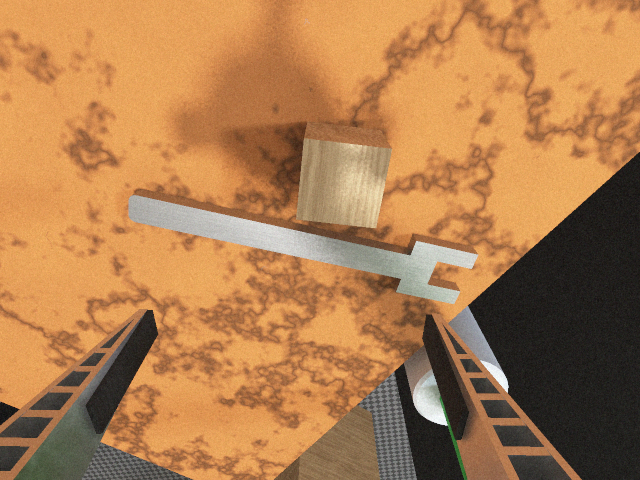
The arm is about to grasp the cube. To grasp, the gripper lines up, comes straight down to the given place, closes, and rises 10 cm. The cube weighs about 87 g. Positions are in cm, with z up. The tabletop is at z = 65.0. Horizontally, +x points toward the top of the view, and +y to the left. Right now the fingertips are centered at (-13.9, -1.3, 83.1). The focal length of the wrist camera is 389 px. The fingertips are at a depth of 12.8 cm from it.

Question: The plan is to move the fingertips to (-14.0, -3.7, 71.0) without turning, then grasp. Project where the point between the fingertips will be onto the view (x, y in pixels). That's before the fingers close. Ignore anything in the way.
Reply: (344, 195)

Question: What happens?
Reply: The fingers miss it, and close on air.

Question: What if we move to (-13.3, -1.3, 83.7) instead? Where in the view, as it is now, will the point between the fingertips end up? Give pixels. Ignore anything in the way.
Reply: (287, 320)

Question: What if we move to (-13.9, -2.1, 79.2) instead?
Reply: (316, 263)

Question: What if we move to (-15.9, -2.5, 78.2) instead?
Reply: (325, 289)
